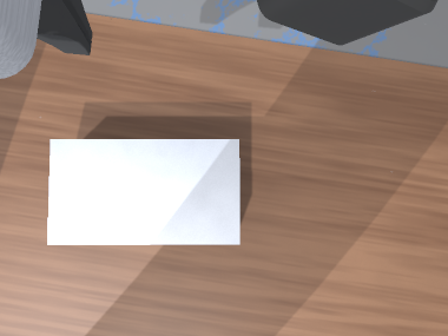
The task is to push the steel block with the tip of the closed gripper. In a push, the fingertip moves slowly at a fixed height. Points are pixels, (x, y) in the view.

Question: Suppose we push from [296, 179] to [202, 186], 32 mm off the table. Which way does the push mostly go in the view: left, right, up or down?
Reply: left

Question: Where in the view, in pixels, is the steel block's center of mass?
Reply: [150, 191]

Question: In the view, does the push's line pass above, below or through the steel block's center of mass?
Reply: Through it

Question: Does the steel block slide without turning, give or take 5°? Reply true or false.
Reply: true
